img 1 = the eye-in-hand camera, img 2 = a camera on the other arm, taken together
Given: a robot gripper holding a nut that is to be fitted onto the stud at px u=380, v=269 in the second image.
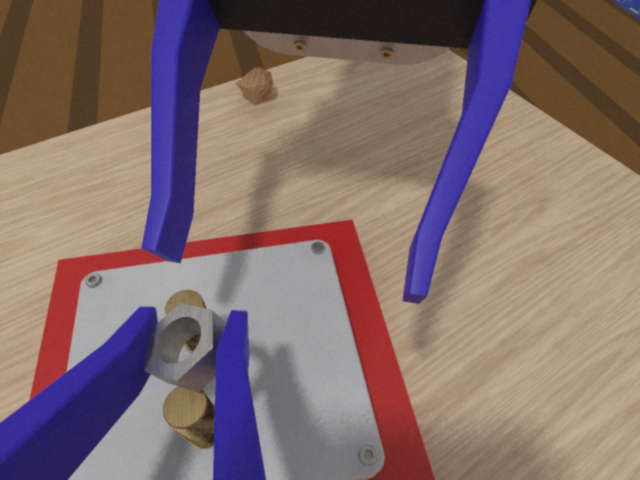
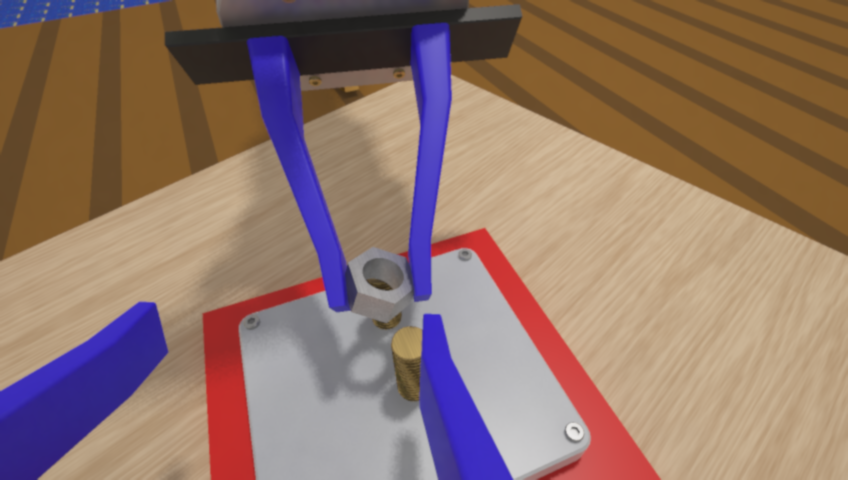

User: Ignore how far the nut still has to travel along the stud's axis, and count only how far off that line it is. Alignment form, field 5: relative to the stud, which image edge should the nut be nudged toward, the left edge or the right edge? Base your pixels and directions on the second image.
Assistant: Right edge
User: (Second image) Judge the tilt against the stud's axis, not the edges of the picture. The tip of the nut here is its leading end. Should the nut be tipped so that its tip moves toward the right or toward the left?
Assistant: Its tip should move toward the right.
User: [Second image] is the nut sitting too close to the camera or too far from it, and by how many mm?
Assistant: too close to the camera, 12.8 mm
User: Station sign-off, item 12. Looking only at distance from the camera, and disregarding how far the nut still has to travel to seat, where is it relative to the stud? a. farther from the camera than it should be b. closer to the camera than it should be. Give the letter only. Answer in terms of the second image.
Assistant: b
